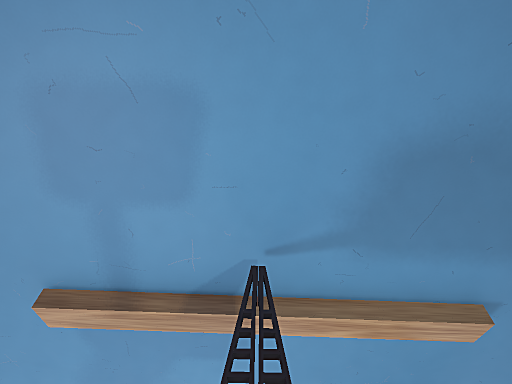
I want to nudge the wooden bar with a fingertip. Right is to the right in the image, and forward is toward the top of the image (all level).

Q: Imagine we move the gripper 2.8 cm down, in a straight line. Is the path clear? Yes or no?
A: No

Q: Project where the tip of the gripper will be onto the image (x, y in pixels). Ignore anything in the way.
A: [258, 227]

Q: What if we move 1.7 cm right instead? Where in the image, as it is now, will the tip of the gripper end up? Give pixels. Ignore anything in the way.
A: [292, 268]

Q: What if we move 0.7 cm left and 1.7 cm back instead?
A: [244, 287]
